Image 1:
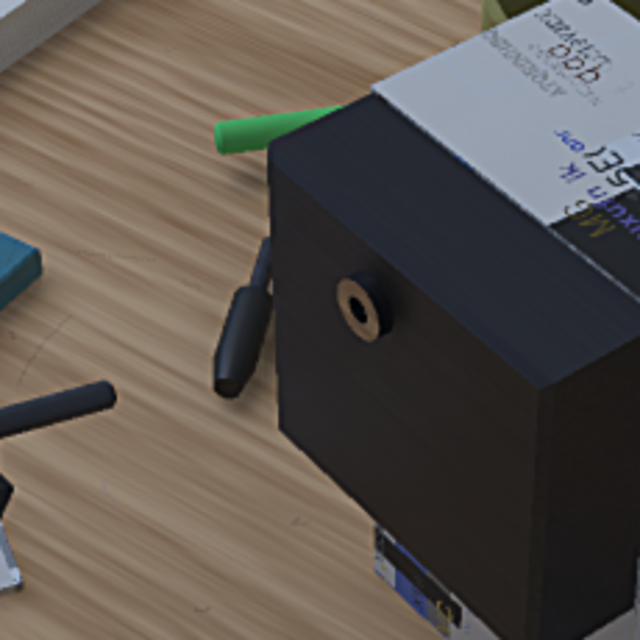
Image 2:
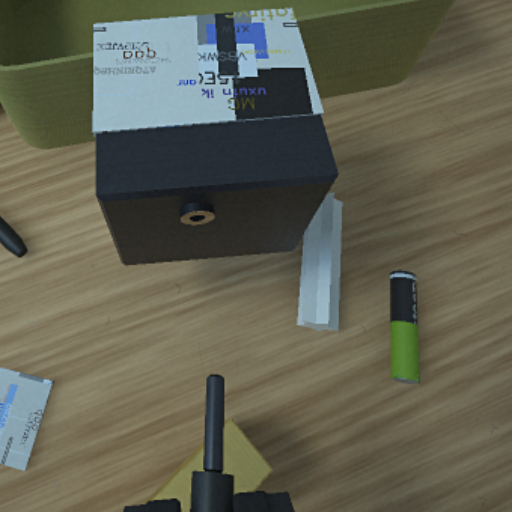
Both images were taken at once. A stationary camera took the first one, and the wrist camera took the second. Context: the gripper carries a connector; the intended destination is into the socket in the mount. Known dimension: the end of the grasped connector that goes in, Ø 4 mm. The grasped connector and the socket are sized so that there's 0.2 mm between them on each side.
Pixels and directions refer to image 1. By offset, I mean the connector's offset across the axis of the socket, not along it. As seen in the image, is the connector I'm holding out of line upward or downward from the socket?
upward
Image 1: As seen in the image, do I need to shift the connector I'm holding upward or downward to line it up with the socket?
downward
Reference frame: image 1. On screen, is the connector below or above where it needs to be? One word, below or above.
above
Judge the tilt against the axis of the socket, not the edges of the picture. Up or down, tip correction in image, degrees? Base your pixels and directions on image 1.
Up 11°
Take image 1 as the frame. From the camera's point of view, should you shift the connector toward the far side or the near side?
The far side
